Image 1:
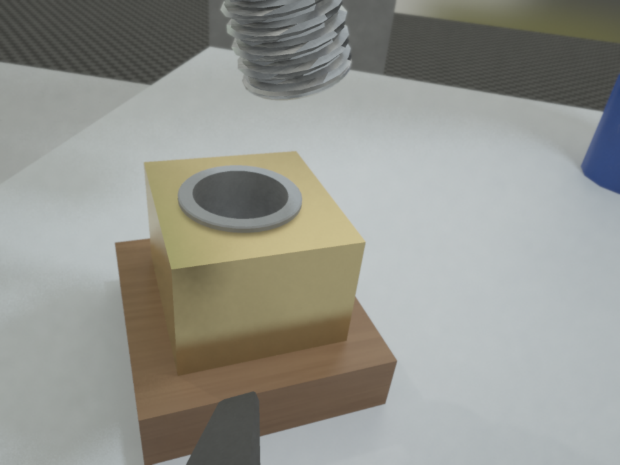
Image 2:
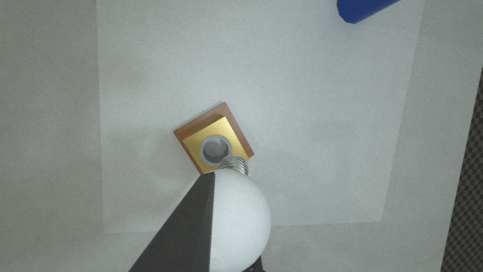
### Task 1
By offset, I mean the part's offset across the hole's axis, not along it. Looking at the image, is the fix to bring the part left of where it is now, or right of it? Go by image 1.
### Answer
The fix is to bring it left.
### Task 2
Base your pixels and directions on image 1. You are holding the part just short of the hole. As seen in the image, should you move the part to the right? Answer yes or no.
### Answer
No
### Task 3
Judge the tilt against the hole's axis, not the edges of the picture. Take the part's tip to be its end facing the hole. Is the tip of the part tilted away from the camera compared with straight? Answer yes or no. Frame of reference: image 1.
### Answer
yes
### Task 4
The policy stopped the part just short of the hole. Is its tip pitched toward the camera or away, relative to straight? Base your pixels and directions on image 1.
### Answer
Its tip is pitched away from the camera.
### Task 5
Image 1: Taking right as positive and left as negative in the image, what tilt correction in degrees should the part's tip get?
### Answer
-16°
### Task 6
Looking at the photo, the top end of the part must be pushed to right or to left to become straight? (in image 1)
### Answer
right
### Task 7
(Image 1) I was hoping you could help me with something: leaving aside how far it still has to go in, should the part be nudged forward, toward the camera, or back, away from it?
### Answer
back
